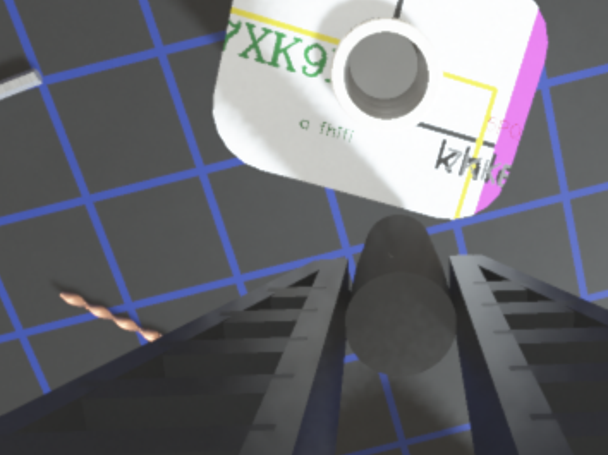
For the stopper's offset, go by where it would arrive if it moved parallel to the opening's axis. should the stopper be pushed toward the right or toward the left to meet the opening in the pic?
toward the left
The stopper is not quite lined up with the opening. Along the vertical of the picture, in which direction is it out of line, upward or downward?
Downward
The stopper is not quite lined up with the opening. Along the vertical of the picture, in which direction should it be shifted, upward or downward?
Upward
